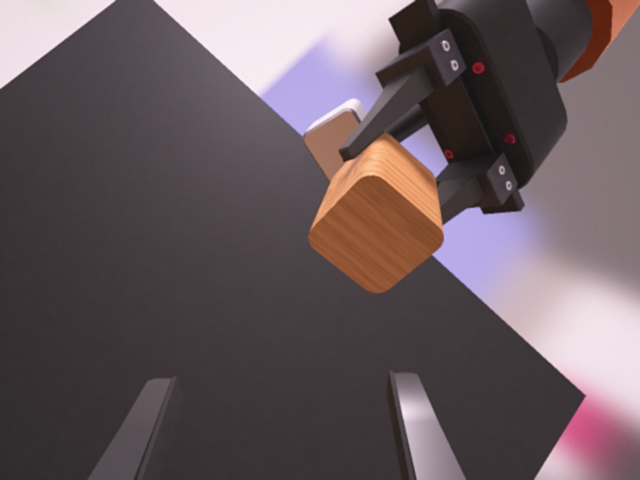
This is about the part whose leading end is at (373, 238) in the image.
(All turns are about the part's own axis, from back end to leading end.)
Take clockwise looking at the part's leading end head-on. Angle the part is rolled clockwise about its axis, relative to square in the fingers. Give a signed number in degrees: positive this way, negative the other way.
-19

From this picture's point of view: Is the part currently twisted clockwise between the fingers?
No

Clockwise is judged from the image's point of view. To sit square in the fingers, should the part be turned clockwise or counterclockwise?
Clockwise
